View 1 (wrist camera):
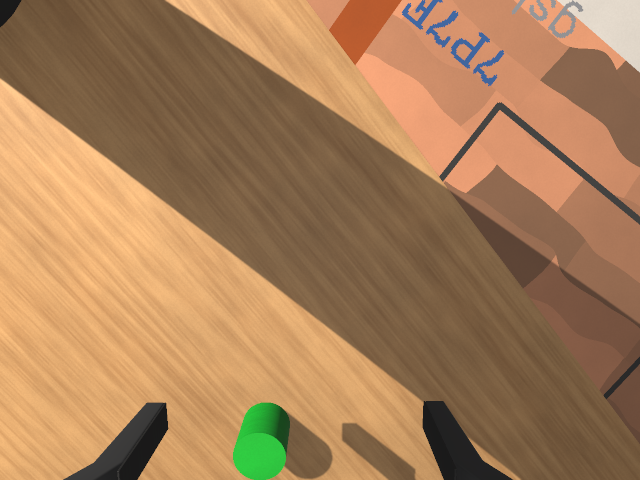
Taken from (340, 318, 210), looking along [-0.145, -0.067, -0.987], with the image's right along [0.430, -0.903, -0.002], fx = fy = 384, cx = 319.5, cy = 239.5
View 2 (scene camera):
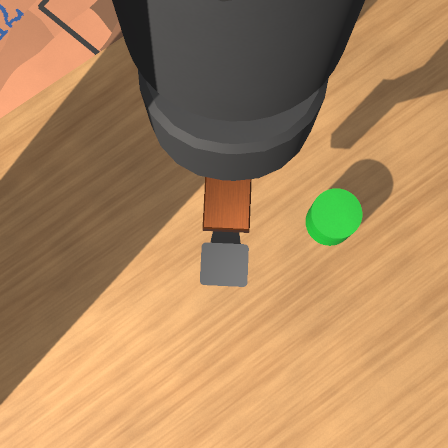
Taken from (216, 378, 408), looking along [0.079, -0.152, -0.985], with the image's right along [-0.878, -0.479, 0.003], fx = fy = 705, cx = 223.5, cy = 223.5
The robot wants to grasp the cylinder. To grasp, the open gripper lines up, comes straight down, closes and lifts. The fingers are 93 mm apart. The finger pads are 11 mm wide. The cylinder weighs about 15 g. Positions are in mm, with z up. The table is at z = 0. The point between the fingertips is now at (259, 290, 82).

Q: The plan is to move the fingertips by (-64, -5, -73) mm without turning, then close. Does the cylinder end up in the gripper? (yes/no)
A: yes

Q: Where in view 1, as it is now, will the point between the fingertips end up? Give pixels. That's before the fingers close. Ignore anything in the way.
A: (264, 433)

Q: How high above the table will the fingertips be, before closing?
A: 9 mm

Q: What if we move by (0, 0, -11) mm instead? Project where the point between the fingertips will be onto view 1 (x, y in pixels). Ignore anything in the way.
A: (296, 397)

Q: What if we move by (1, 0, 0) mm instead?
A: (296, 412)

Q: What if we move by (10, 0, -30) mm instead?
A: (308, 354)

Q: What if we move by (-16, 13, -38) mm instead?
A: (261, 383)

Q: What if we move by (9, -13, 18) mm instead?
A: (338, 443)

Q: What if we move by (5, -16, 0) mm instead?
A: (339, 420)

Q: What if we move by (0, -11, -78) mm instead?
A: (321, 338)

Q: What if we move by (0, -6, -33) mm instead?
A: (312, 376)
